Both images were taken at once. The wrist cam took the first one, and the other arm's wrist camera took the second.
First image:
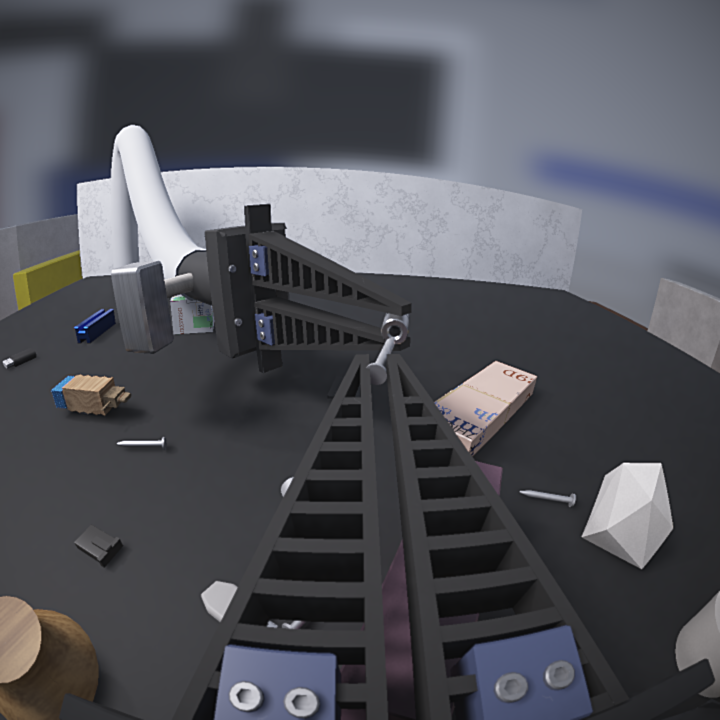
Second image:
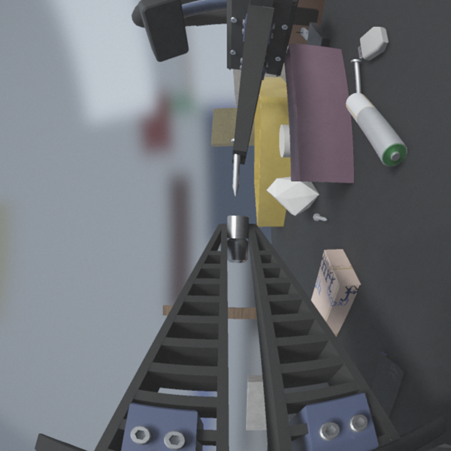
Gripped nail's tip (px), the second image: (235, 196)
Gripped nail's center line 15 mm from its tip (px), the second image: (236, 168)
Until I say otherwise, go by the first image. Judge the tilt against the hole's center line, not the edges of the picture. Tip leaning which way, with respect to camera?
Toward the camera.
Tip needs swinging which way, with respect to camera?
Away from the camera.
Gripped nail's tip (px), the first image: (392, 337)
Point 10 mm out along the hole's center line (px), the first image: (392, 341)
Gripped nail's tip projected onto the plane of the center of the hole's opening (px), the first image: (394, 328)
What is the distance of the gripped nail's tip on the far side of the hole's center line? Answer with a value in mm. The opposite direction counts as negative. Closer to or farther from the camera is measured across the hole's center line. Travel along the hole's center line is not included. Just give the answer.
-2
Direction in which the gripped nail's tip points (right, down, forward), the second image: [-0.05, 1.00, 0.05]
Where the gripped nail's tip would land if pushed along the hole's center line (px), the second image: (234, 216)
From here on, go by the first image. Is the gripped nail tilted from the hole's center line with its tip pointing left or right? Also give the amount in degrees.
6° right
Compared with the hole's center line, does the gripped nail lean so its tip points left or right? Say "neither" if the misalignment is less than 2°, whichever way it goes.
Right
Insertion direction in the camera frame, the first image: [0.15, -0.42, 0.89]
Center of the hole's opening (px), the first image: (394, 332)
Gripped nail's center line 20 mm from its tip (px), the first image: (382, 360)
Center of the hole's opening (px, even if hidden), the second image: (238, 216)
